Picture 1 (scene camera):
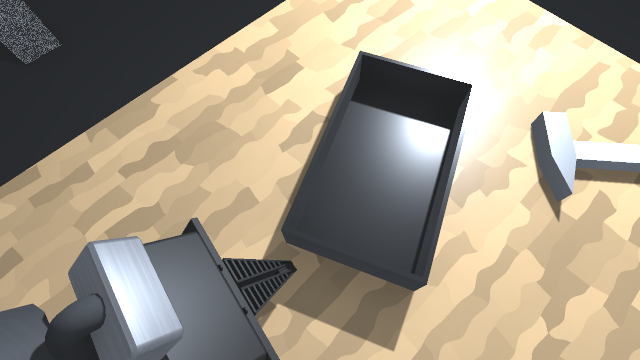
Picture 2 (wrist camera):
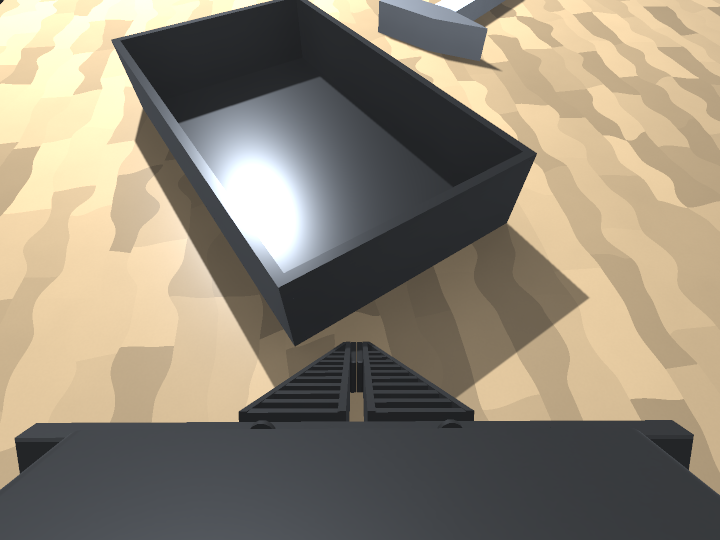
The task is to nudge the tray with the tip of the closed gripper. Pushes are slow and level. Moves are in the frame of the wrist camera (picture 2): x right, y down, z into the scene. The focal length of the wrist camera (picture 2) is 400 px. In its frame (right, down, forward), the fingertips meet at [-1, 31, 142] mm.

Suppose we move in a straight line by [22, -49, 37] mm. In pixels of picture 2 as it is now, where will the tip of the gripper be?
[406, 228]

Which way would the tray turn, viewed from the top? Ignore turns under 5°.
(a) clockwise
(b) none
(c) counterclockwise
c

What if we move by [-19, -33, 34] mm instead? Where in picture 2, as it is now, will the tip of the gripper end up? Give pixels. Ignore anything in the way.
[314, 265]

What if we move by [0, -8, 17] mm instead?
[356, 326]

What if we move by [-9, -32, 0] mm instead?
[330, 266]
